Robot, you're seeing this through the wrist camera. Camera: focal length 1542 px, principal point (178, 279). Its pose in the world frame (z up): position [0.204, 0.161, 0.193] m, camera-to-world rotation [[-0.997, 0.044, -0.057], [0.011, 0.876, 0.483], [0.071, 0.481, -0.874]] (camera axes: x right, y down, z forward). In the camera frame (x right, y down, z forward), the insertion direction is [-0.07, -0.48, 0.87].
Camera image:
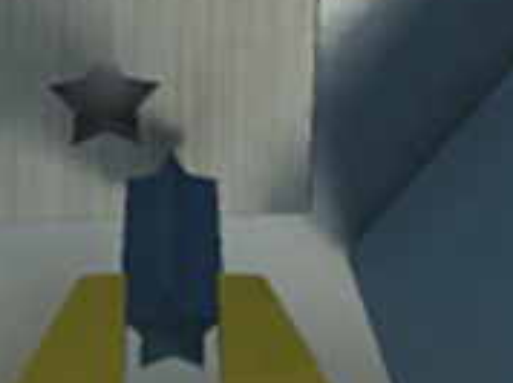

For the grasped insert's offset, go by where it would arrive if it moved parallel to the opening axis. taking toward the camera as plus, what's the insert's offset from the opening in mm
-10 mm
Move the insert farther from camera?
No
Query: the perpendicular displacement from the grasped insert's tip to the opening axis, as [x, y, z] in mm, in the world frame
[7.8, -9.3, 0.0]
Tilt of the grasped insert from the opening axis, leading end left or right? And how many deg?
Right, 4 degrees
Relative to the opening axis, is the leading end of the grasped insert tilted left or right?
Right
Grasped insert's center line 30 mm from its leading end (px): (172, 311)
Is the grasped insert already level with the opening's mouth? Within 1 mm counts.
No
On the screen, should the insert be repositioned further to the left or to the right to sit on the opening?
It should be repositioned further to the left.
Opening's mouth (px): (105, 101)
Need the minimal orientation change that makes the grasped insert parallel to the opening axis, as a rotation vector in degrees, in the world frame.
[0, -4, 0]
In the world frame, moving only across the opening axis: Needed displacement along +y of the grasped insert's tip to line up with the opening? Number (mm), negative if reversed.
-9
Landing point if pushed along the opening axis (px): (168, 167)
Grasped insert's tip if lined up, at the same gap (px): (106, 124)
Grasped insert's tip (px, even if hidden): (171, 190)
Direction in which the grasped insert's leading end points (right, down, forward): [-0.01, -0.49, 0.87]
